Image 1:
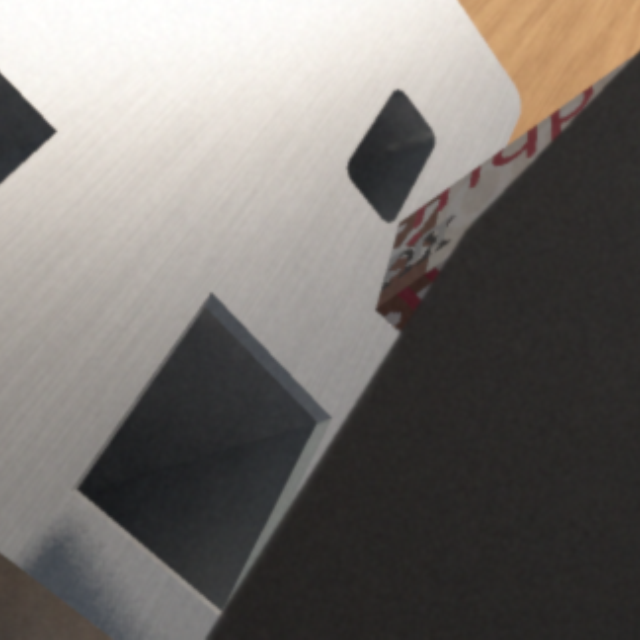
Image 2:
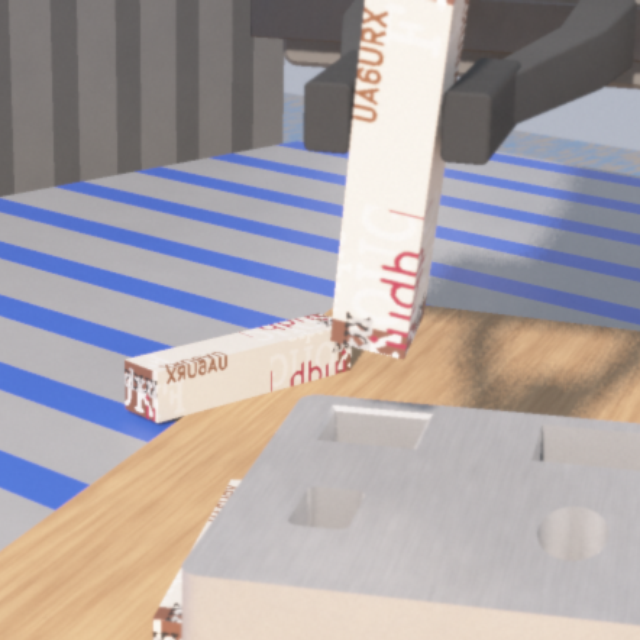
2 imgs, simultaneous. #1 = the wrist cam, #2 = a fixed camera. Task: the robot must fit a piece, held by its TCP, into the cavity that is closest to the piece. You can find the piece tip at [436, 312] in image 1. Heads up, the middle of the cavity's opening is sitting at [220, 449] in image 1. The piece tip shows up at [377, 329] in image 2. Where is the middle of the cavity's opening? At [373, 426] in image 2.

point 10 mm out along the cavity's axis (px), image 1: [293, 427]
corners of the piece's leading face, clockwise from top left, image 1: [397, 223], [487, 314], [478, 410], [373, 310]
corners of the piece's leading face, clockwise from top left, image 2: [351, 299], [423, 317], [404, 360], [330, 341]
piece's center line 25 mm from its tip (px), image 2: [389, 234]
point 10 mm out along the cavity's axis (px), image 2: [374, 384]
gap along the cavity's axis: 25.8 mm
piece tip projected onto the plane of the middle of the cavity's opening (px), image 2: [373, 440]
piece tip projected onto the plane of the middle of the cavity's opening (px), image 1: [251, 370]

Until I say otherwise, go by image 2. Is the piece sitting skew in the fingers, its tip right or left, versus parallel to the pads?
left

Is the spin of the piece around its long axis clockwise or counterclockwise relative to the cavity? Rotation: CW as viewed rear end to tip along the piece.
clockwise

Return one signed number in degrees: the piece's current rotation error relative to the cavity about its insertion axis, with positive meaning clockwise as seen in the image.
4

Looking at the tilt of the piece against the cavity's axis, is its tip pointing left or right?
left

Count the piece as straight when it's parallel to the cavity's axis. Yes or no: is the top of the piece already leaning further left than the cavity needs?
no

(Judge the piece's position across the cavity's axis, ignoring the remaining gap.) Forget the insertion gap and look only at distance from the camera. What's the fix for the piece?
Move it away from the camera.

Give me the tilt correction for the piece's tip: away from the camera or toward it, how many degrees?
Toward the camera, 20°

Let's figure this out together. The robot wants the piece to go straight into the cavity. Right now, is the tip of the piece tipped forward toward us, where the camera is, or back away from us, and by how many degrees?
Back away from us, 20 degrees.

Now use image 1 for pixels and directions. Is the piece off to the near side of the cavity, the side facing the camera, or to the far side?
far

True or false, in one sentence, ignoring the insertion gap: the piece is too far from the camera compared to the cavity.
True, it is too far from the camera.
